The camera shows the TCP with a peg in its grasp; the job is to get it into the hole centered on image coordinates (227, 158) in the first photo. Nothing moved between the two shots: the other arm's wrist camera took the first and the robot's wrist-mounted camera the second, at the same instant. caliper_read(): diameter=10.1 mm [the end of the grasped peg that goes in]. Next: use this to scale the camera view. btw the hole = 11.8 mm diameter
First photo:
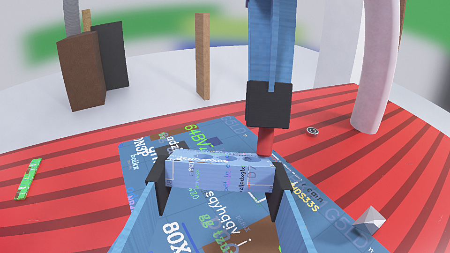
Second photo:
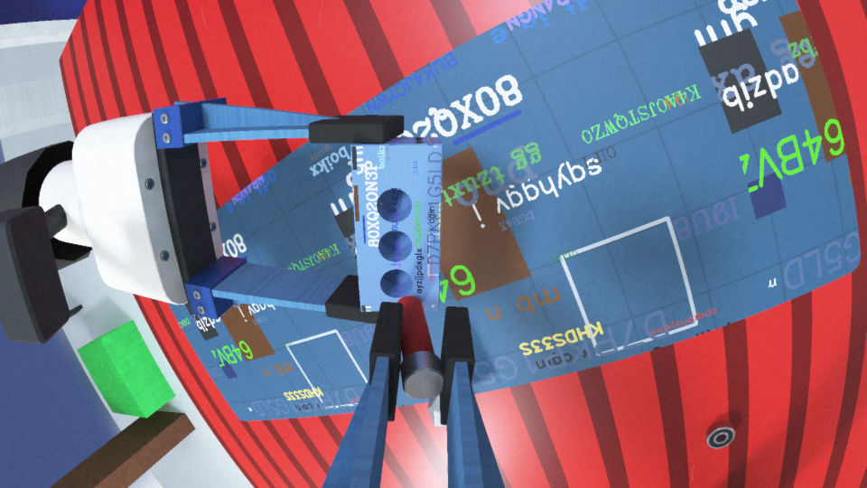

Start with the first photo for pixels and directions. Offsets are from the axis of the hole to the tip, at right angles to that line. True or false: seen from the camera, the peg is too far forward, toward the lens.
False
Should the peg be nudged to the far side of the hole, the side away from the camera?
No
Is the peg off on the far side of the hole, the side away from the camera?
Yes
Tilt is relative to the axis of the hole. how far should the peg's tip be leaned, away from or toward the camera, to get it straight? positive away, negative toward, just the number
+6°
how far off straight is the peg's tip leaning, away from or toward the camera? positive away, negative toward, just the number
-6°
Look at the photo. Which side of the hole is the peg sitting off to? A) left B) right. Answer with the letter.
B
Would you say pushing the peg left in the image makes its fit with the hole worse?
No
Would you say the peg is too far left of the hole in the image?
No
